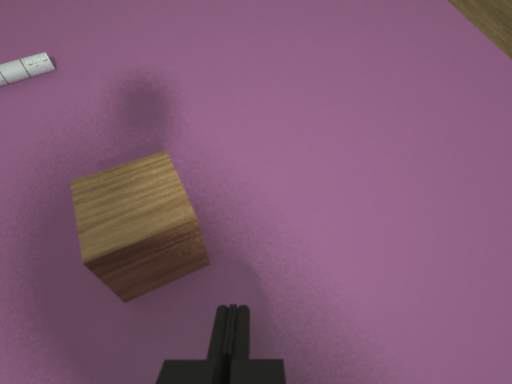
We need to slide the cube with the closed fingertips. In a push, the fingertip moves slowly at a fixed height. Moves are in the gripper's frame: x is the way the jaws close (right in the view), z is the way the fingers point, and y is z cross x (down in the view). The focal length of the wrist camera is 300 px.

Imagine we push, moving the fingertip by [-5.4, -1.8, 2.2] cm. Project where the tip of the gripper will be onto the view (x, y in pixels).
[127, 263]

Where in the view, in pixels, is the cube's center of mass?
[145, 226]

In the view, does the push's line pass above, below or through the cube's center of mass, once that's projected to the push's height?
Below it

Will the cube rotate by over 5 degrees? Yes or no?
Yes
